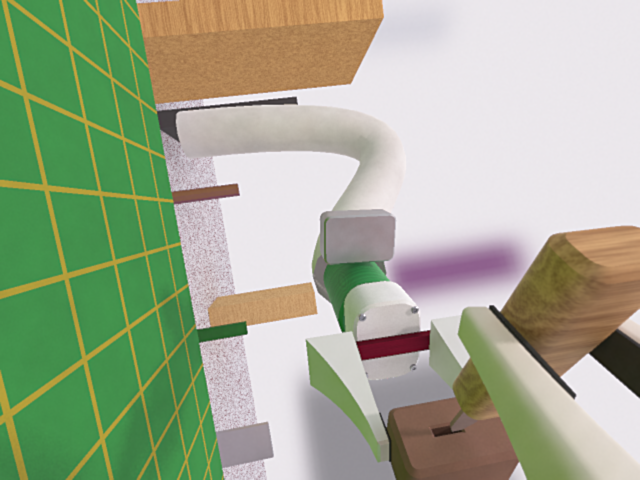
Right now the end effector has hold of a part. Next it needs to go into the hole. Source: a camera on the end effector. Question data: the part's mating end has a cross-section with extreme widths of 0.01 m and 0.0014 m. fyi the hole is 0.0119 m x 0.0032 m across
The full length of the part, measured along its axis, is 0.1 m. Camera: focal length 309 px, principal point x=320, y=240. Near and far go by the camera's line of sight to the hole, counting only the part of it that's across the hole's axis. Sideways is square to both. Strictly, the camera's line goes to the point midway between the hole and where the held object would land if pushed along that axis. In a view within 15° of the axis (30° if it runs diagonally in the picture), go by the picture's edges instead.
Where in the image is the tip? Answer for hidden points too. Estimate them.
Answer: x=456, y=429
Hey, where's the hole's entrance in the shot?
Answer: x=447, y=429
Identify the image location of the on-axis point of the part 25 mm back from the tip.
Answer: x=478, y=405
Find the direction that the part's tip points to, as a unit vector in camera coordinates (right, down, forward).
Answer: [0.00, 0.75, 0.67]
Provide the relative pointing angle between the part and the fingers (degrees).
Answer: 70
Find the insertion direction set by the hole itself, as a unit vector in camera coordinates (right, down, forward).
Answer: [0.04, 0.86, 0.51]
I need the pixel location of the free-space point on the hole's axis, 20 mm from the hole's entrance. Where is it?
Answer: x=456, y=400
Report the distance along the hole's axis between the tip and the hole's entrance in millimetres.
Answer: 2.1 mm
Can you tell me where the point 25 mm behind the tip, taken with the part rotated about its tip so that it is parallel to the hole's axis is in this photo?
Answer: x=469, y=391
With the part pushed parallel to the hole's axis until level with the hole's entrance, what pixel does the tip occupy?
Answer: x=455, y=432
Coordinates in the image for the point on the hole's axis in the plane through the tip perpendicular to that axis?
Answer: x=447, y=426
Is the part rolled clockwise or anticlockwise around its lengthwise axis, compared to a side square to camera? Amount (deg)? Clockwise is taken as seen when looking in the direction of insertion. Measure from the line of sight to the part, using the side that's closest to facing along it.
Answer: 28° clockwise
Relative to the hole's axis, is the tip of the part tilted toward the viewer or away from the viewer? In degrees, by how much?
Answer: 8° away
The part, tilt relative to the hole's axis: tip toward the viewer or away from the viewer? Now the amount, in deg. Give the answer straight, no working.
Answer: 8° away
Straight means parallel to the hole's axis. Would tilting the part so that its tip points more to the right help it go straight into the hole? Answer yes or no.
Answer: yes
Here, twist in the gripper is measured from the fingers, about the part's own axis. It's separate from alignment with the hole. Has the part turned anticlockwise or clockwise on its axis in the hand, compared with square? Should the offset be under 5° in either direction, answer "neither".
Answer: anticlockwise
